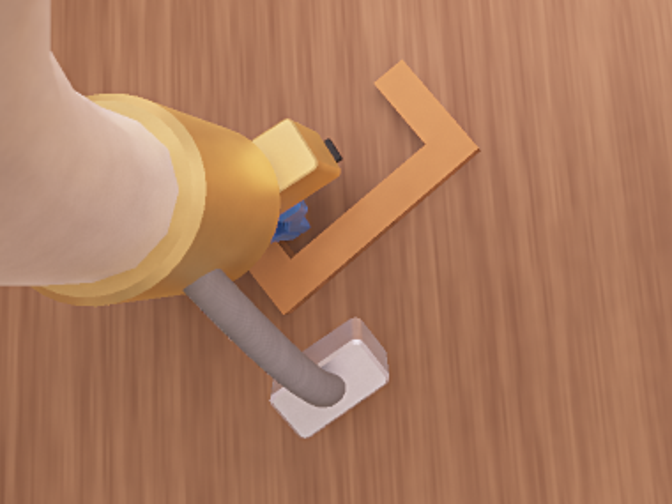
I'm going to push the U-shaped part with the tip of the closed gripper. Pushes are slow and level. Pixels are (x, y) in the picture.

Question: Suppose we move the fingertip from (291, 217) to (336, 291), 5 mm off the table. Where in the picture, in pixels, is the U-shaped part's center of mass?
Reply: (358, 197)

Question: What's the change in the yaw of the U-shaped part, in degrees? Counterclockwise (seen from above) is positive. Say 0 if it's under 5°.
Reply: 24
